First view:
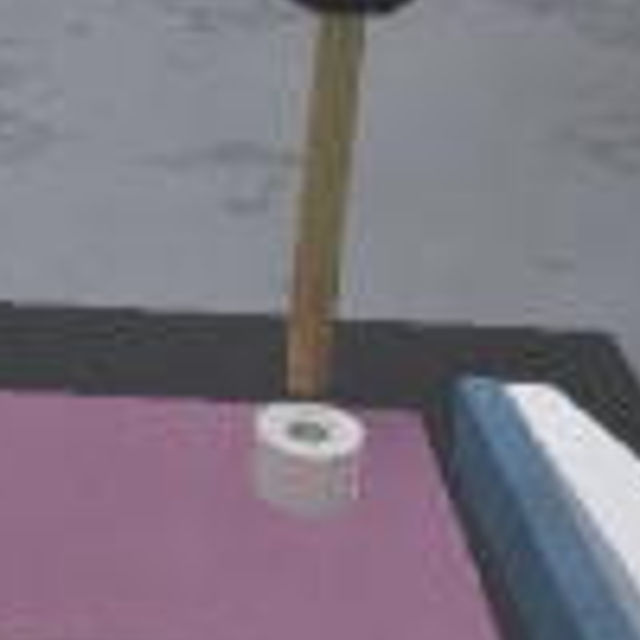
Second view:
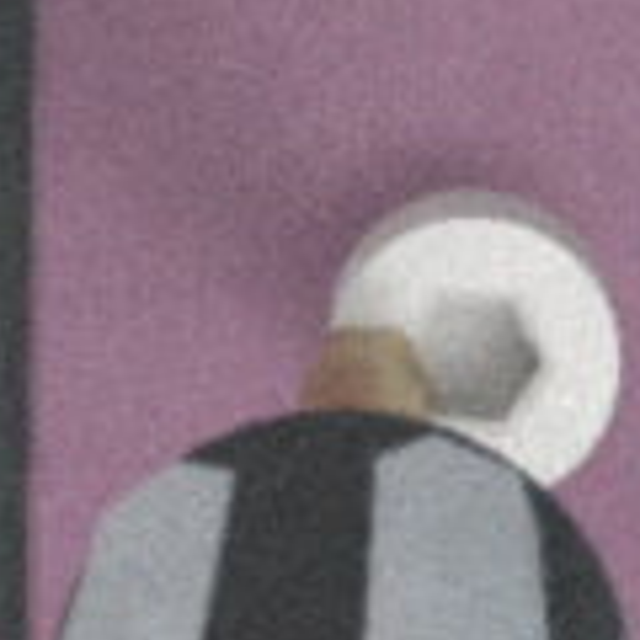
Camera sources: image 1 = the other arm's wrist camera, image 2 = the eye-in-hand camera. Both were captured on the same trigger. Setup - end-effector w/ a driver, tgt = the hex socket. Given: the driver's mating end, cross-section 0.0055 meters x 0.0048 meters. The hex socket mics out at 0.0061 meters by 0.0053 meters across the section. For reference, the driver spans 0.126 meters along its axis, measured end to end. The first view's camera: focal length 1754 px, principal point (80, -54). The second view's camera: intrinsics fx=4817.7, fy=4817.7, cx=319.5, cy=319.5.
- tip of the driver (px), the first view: (305, 384)
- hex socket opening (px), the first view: (309, 428)
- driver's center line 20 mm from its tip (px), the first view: (320, 232)
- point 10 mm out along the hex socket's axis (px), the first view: (316, 352)
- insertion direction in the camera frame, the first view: [-0.05, 0.97, 0.25]
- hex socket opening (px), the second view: (472, 363)
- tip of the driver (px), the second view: (367, 379)
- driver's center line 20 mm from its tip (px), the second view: (359, 481)
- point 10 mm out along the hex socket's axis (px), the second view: (474, 411)
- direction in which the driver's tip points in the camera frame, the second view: [0.02, -0.18, 0.98]
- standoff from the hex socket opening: 3.3 mm
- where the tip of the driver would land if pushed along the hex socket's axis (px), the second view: (368, 364)
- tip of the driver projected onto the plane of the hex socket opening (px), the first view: (303, 409)
